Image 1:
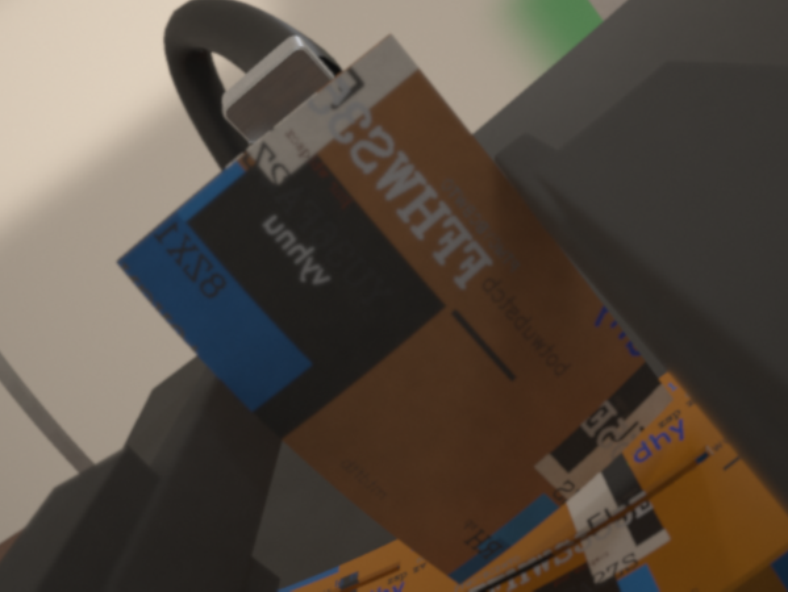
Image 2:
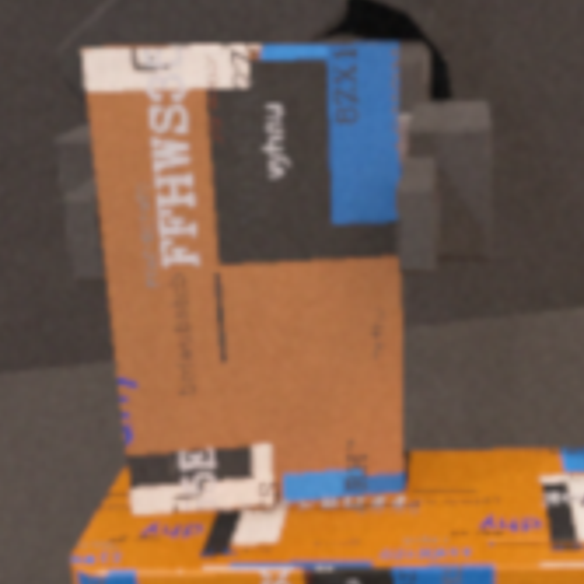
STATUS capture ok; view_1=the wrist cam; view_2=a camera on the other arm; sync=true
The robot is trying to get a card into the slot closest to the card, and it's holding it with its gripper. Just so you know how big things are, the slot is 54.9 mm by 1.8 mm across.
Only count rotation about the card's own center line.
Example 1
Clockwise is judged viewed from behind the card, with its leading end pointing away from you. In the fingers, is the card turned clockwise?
no
